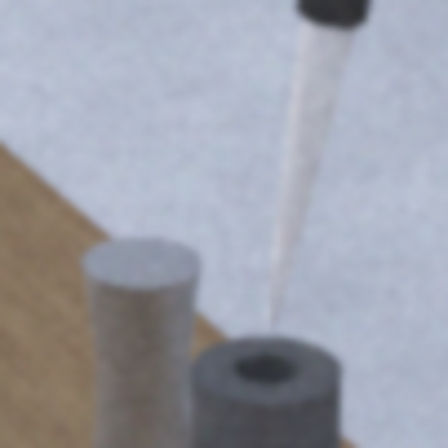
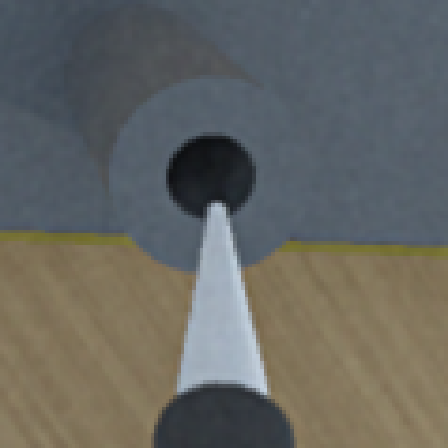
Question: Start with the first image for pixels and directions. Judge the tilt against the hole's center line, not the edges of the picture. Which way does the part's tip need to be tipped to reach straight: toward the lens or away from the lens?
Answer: Away from the lens, by 6°.
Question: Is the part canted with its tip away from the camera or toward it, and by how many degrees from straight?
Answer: Tip toward the camera, 6°
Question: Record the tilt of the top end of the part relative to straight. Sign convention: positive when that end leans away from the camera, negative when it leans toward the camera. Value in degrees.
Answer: 6°
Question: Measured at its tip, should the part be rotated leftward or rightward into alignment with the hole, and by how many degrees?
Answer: Rightward, 9°
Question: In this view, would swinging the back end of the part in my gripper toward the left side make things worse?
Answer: No
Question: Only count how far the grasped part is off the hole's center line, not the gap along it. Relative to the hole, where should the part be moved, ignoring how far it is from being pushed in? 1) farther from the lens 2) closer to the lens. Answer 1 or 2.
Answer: 2
